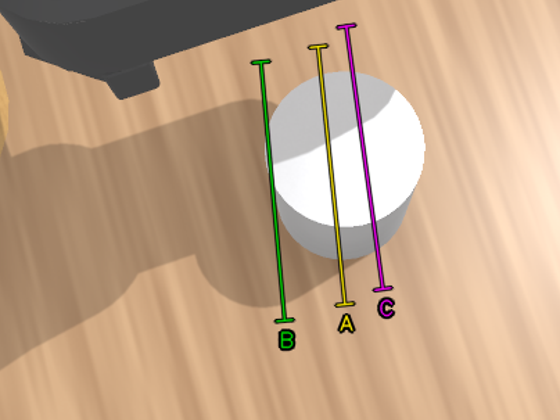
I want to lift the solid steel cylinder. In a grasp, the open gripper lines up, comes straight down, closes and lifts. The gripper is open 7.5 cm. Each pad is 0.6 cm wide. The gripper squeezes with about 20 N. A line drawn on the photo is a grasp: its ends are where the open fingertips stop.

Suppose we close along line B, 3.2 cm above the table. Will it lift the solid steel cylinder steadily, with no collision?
No.
